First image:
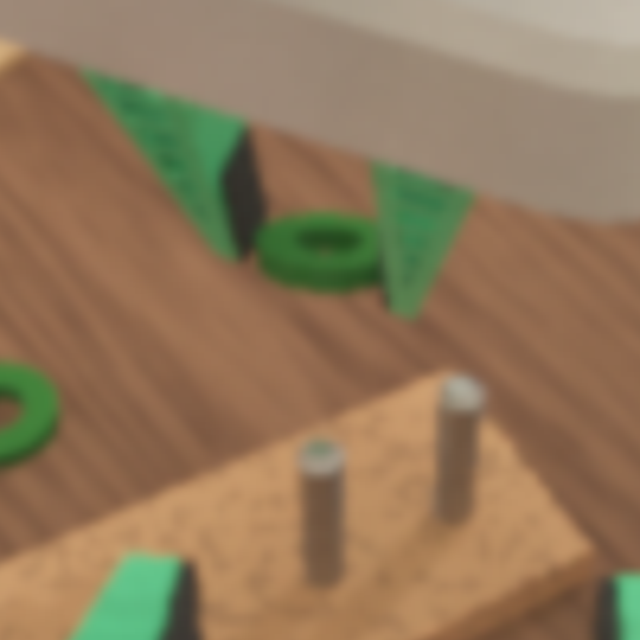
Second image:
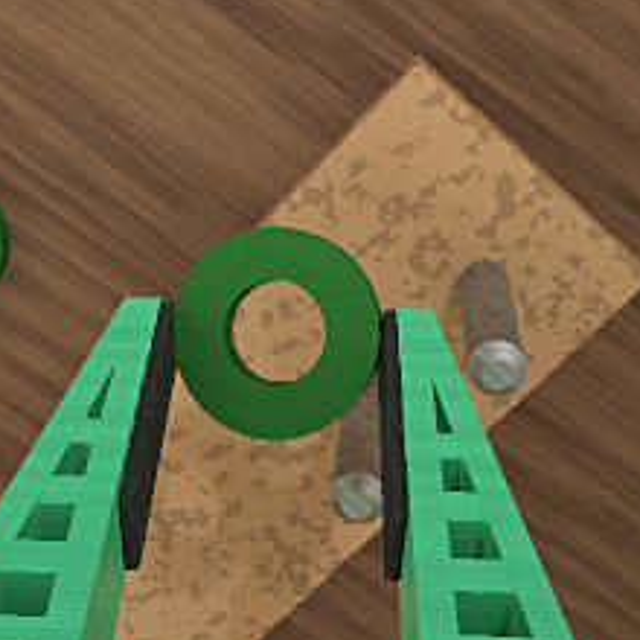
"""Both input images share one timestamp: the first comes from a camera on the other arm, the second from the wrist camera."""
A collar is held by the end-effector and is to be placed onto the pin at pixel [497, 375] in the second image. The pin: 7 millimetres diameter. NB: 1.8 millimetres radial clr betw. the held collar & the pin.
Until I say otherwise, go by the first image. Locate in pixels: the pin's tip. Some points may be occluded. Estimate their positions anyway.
[460, 386]
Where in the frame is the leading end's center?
[328, 265]
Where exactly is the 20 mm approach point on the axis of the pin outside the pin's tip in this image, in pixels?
[465, 292]
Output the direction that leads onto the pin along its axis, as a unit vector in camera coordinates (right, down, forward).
[-0.03, 0.69, 0.72]
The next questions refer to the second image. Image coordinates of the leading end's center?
[281, 330]
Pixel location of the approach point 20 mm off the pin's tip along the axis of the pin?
[510, 463]
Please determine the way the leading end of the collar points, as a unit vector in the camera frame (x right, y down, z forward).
[0.16, 0.14, 0.98]
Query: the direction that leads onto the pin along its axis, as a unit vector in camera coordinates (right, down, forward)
[0.10, -0.22, 0.97]
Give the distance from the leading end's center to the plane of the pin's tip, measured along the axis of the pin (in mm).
10.0
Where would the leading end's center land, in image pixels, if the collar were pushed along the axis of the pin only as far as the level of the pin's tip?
[292, 296]
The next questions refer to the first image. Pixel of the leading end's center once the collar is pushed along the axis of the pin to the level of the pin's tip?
[329, 311]
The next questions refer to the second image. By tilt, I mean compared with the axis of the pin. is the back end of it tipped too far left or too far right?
left
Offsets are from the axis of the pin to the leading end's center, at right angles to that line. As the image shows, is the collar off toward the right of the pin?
No
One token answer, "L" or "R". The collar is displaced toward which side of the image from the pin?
L
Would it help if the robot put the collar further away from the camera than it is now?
Yes
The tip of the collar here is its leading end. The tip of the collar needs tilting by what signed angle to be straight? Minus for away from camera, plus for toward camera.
+20°
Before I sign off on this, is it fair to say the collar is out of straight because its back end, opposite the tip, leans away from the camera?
No
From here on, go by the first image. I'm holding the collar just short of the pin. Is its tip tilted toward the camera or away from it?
Toward the camera.
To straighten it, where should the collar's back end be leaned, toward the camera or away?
It should be leaned toward the camera.
